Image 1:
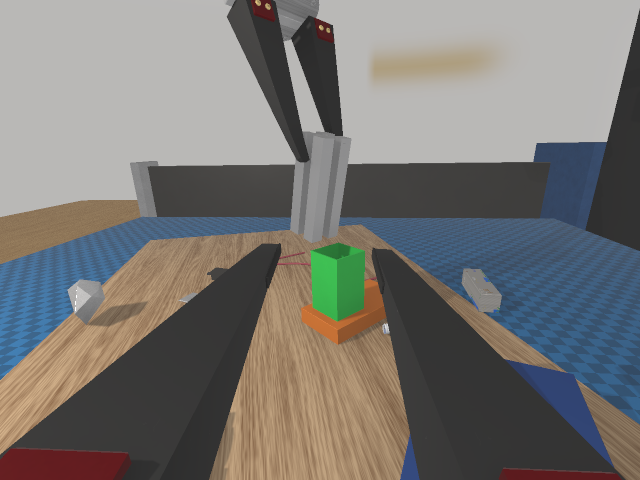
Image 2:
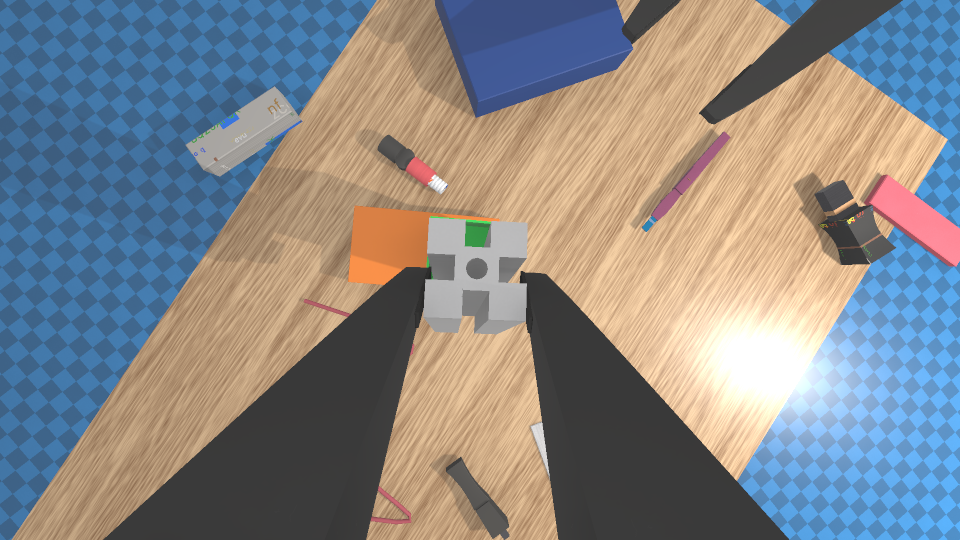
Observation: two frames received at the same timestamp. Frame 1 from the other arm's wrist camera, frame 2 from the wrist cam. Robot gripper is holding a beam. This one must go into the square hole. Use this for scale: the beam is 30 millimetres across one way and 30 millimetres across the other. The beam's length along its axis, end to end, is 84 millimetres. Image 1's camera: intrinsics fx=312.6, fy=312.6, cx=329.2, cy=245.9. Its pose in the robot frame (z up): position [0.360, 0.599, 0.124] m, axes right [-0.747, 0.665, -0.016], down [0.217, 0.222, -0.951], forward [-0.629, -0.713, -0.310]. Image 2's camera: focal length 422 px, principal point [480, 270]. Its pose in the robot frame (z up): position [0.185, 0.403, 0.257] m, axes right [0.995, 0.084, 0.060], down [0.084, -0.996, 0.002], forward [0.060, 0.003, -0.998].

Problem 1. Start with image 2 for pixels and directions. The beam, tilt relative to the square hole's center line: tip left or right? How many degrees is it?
0°
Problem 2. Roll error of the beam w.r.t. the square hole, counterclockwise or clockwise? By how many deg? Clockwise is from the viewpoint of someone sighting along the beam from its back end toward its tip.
counterclockwise, 2°
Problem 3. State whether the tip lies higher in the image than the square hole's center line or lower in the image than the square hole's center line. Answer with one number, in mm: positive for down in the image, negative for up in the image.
25.9
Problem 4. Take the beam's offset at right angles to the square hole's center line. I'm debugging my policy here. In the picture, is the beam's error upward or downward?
Downward
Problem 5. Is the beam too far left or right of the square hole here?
right
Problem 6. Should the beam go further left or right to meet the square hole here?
left
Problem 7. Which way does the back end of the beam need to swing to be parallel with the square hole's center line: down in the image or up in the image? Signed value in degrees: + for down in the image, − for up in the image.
11
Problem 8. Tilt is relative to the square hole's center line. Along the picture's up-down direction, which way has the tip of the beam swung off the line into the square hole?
Downward
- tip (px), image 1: [313, 233]
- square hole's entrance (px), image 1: [337, 250]
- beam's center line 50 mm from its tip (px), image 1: [319, 178]
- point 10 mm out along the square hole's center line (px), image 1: [337, 239]
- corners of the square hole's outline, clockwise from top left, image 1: [312, 250], [338, 243], [363, 250], [336, 259]
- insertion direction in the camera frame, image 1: [0.02, 0.95, 0.31]
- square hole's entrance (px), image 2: [460, 250]
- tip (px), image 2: [467, 302]
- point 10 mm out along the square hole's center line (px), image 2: [460, 249]
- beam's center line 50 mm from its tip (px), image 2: [471, 286]
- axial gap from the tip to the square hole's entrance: 11.8 mm
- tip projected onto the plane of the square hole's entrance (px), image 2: [466, 300]
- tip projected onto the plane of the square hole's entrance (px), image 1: [314, 245]
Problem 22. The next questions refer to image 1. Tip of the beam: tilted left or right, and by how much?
Left by 8°
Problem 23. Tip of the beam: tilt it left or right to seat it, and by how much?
Right by 8°
